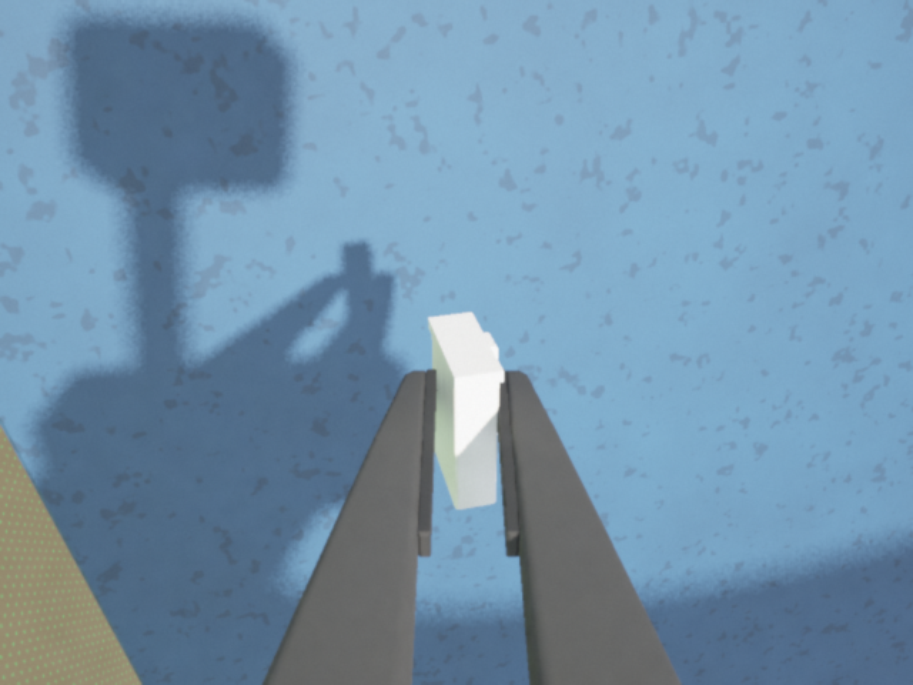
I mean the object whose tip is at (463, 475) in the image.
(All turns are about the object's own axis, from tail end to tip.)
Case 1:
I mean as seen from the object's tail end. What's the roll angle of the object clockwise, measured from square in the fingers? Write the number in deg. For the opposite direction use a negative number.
-14
